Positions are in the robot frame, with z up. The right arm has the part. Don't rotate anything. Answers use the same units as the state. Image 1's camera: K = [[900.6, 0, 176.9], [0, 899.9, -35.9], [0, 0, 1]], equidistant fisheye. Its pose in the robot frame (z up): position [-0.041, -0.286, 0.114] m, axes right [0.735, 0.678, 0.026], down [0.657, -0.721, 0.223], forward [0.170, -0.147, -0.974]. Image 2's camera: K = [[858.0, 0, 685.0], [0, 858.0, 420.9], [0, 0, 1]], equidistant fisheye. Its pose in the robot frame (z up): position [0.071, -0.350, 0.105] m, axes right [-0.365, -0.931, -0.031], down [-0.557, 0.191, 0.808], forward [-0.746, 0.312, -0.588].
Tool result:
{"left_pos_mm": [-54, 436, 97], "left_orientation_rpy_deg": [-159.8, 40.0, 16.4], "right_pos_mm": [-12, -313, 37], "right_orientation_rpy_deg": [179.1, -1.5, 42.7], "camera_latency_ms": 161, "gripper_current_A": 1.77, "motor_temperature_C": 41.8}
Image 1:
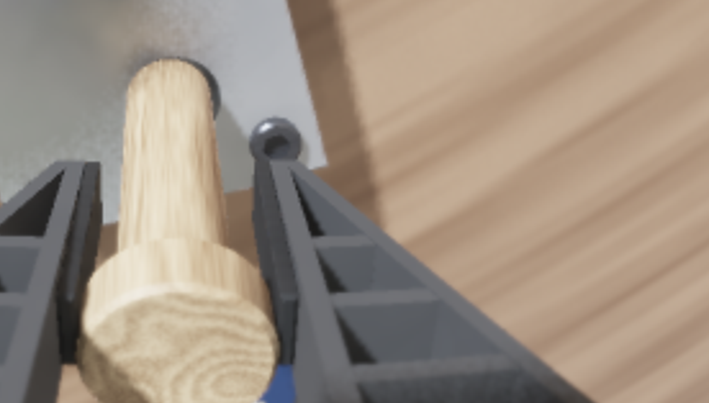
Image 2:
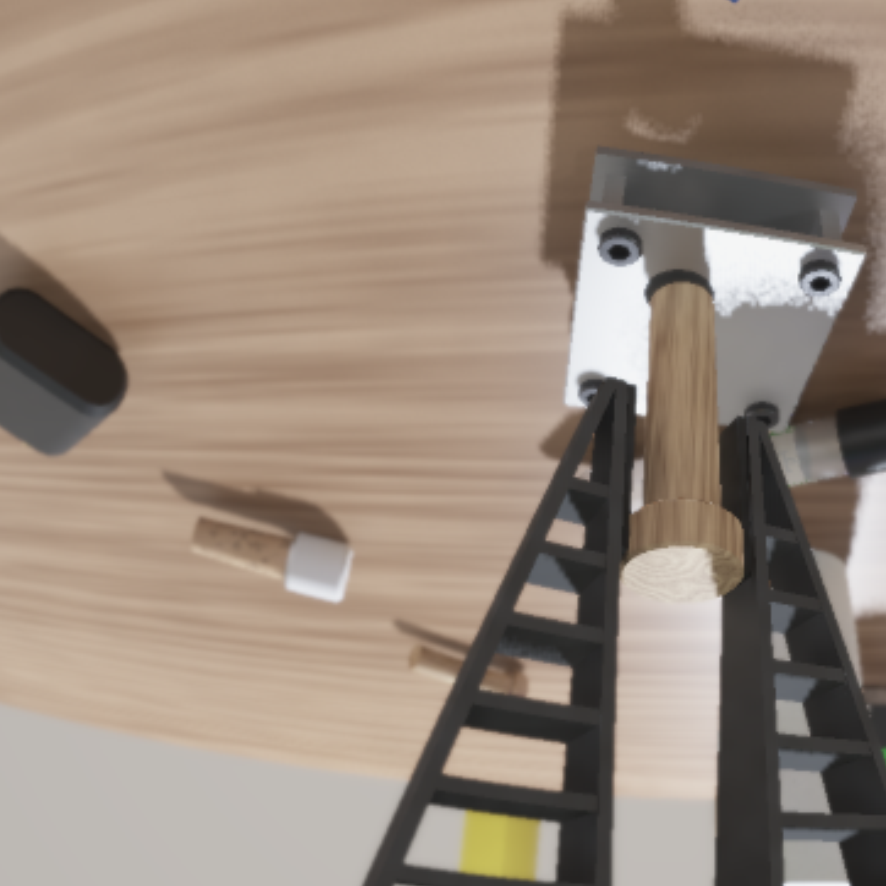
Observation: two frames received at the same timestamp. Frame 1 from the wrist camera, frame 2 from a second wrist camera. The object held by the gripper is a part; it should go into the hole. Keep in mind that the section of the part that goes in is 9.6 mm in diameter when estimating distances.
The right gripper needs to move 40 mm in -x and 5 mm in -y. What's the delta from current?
[-40, -5, 0]
